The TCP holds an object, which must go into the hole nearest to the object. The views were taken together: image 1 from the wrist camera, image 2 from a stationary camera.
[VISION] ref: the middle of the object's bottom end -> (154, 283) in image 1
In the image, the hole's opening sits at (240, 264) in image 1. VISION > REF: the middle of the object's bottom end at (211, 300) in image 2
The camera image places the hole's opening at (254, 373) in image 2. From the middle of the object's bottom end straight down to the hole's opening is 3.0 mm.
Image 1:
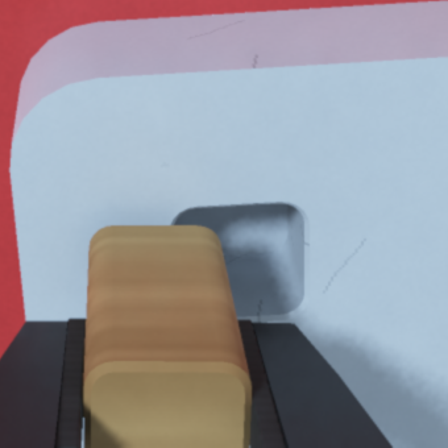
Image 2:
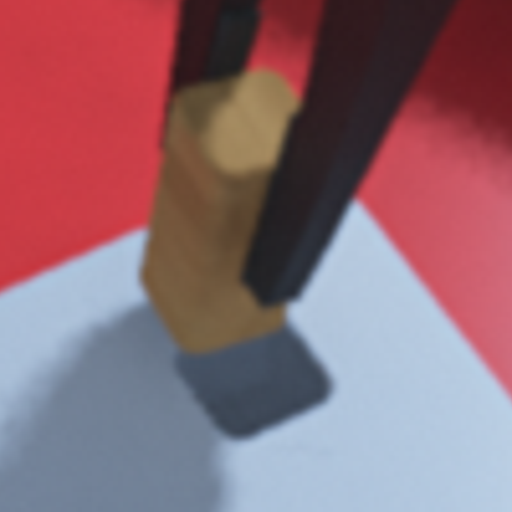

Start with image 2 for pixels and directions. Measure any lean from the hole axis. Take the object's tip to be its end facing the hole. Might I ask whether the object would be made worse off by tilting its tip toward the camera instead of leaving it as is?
Yes
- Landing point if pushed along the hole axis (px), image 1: (153, 270)
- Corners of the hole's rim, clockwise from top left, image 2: (168, 354), (275, 304), (341, 393), (232, 445)
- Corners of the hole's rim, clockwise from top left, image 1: (172, 211), (305, 204), (305, 315), (177, 322)
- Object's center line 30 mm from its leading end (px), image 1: (164, 413)
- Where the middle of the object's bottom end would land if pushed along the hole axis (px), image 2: (210, 314)
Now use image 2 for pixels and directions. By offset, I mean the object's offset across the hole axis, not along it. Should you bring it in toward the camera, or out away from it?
In toward the camera
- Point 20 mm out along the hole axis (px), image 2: (259, 279)
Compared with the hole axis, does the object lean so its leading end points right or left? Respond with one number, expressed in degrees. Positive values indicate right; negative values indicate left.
-6
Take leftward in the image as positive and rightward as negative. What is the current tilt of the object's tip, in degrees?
6°
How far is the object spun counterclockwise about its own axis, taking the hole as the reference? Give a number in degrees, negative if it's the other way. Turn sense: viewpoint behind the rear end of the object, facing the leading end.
-4
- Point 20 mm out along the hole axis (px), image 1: (258, 361)
